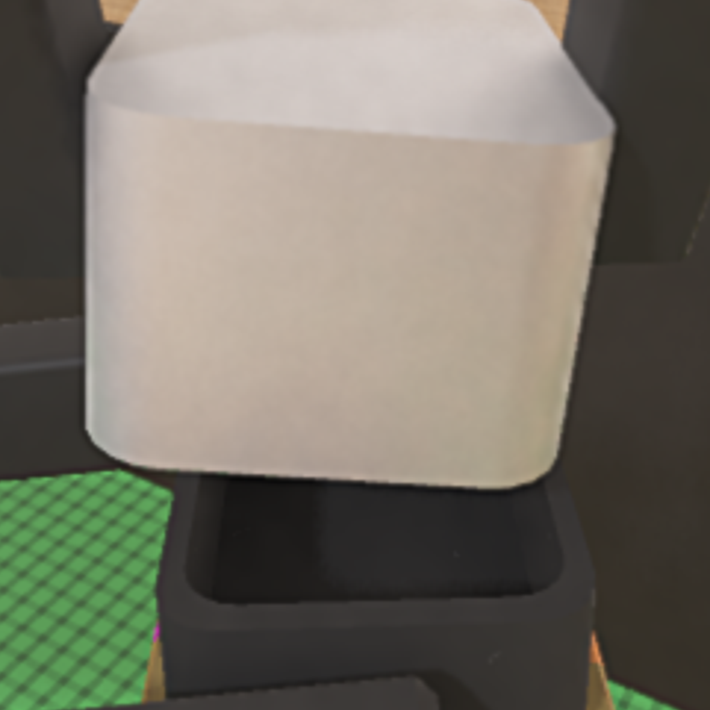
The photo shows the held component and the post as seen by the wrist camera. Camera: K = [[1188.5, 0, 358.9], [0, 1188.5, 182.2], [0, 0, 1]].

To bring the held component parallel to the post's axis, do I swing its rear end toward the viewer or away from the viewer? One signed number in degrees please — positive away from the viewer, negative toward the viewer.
0
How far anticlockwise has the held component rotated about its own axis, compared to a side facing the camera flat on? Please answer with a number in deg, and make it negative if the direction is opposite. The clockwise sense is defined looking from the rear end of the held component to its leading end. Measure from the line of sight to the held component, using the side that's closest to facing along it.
+2
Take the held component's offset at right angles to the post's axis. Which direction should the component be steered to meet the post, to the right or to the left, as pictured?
It should be steered to the right.
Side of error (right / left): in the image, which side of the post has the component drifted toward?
Left
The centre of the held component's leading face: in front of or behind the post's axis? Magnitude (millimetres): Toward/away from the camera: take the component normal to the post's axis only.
6 mm behind
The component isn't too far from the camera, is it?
Yes, it is.
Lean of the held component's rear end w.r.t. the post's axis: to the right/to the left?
right
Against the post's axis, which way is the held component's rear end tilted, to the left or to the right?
right
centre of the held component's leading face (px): x=324, y=326
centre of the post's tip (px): x=368, y=451
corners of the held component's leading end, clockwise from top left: x=156, y=211, x=491, y=235, x=570, y=495, x=70, y=465
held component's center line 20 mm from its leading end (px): x=338, y=162
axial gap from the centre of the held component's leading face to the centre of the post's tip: 13 mm
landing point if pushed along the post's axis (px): x=327, y=421
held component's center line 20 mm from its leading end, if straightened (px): x=319, y=162
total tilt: 6°
